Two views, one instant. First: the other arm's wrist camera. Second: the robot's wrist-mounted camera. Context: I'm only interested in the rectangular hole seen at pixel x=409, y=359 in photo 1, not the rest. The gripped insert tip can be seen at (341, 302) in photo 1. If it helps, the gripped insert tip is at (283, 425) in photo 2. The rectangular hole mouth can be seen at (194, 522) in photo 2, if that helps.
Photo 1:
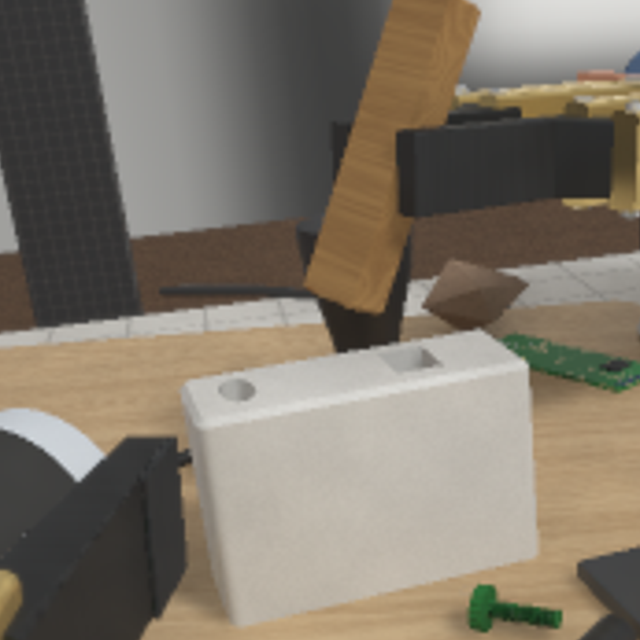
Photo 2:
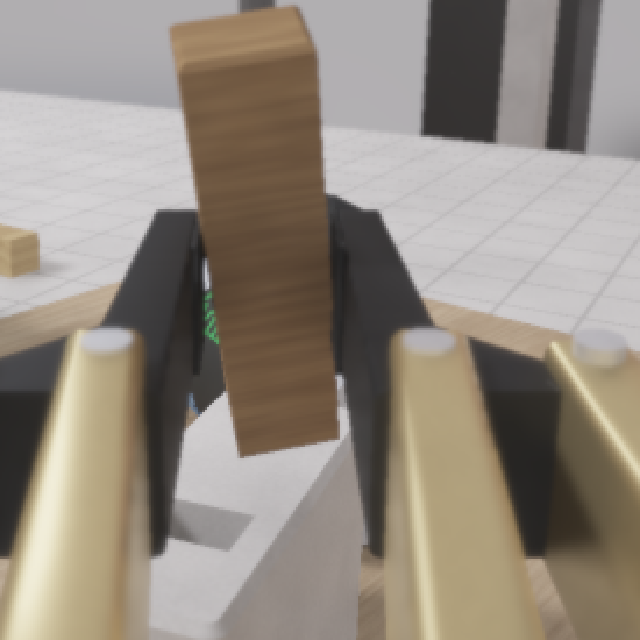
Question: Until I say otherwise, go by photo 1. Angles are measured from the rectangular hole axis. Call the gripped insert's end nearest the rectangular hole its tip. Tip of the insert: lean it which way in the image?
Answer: Right

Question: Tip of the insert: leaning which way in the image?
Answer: Left

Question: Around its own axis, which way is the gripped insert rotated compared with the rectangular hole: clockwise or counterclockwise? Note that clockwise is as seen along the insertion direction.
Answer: Counterclockwise

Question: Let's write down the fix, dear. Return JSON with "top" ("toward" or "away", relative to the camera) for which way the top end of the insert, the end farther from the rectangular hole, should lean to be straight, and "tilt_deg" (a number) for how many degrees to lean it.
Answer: {"top": "toward", "tilt_deg": 10}

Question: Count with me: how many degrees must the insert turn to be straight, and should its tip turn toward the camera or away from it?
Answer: 10 degrees, away from the camera.

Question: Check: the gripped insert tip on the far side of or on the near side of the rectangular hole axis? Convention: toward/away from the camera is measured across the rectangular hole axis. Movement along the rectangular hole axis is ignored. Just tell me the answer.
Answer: Far side

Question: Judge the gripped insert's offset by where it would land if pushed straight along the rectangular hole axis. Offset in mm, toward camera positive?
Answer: -6.5 mm

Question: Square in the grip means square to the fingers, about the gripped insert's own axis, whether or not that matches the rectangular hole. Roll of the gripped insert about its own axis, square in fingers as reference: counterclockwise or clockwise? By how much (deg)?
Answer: Counterclockwise, 10°

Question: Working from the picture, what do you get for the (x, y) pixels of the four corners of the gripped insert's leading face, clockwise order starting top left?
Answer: (307, 290), (334, 296), (376, 314), (349, 308)

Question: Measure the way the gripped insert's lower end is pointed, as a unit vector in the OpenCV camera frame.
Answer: [-0.32, 0.93, 0.20]

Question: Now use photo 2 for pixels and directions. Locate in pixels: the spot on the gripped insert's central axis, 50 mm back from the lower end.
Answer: (253, 156)

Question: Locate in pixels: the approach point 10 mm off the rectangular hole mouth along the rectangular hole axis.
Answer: (194, 460)

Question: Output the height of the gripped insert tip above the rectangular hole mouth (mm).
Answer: 12.3 mm

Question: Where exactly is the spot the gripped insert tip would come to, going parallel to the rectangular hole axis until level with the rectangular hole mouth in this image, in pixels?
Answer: (281, 499)

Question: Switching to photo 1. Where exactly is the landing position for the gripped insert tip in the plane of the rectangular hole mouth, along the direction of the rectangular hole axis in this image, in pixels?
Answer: (348, 356)

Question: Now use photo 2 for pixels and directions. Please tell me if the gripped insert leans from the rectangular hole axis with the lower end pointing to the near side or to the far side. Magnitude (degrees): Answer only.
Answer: Far side, 25°

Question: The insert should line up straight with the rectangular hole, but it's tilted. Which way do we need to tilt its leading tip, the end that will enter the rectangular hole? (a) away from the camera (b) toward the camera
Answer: b
